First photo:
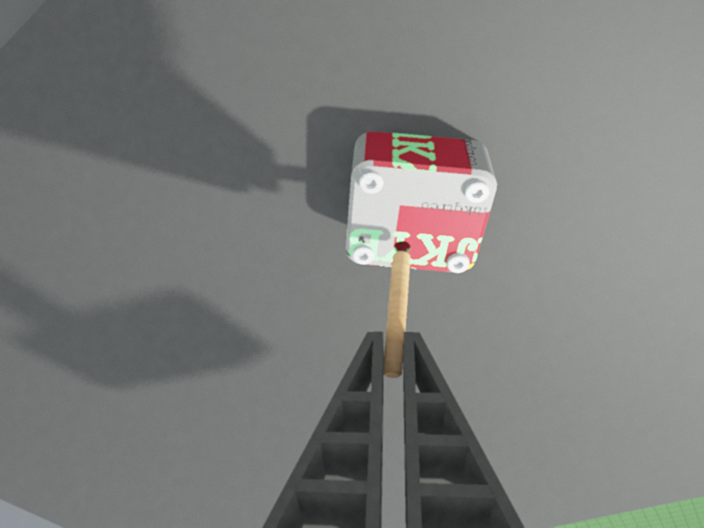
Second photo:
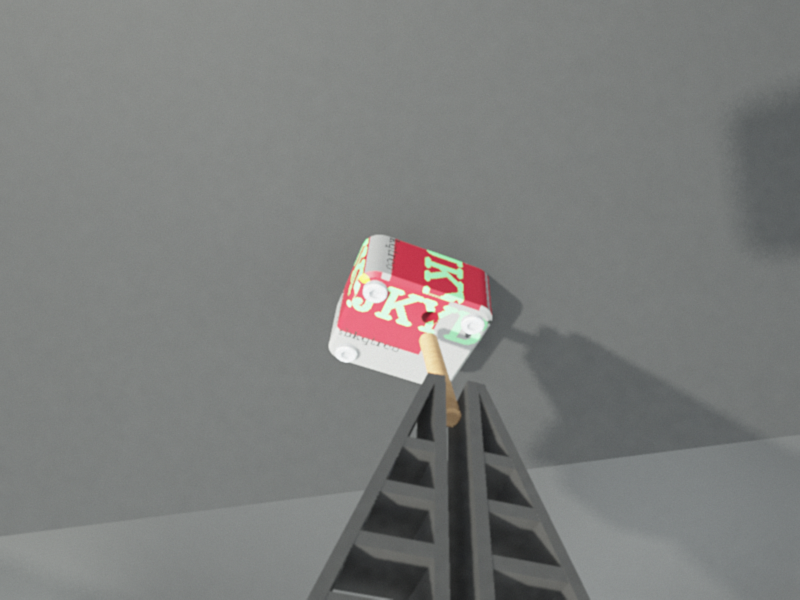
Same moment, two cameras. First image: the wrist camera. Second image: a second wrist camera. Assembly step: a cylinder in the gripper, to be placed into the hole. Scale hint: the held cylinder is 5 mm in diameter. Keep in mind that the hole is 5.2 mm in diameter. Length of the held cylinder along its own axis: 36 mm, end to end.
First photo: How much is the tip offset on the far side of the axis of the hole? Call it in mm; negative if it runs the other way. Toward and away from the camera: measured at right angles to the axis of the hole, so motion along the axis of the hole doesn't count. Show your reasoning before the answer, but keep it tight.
The first photo: tip at [401, 254], hole at [402, 247]
The second photo: tip at [428, 339], hole at [430, 317]
Let g be the gap along the axis, d the offset away from the first photo's camera, and s the offset to the right in the first photo
s ≈ -0.2 mm
In the first photo it looks 2.0 mm out along the axis: 0.63 g + 0.78 d = 2.0
In the second photo it looks 5.9 mm out along the axis: 0.68 g - 0.72 d - 0.17 s = 5.9
Solving: g = 6.1 mm, d = -2.4 mm
=> -2.4
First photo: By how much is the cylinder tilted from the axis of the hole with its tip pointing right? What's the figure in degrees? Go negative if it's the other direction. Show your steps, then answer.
Tip at [401, 254]
30 mm back along its center line: [393, 352]
If it were straight, that would be at [403, 333]
The difference has a component of 10.0 px left
At about 4.0 px/mm, that's 10.0 / 4.0 = 2.5 mm
Its rear end leans asin(2.5 / 30) = 5° that way, so its tip points right
=> 5
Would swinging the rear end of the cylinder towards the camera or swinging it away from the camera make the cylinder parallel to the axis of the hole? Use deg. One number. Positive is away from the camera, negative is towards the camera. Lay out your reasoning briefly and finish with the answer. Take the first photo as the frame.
Tip at [401, 254]
30 mm back along its center line: [393, 352]
If it were straight, that would be at [403, 333]
The difference has a component of 23.5 px away from the camera
At about 2.63 px/mm, that's 23.5 / 2.63 = 8.9 mm
Its rear end leans asin(8.9 / 30) = 17° that way, so its tip points towards the camera
=> -17
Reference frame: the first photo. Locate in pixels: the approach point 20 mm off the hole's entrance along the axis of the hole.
[403, 294]
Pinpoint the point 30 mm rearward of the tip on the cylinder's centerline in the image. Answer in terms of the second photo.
[445, 402]
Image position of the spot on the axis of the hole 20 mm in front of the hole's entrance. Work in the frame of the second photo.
[428, 371]
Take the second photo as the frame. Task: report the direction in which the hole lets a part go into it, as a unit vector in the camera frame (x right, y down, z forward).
[0.06, -0.65, 0.76]
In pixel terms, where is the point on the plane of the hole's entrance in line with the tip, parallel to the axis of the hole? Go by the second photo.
[428, 323]
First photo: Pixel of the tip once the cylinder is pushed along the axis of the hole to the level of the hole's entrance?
[401, 241]
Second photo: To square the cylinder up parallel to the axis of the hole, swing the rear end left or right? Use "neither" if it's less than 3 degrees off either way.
left
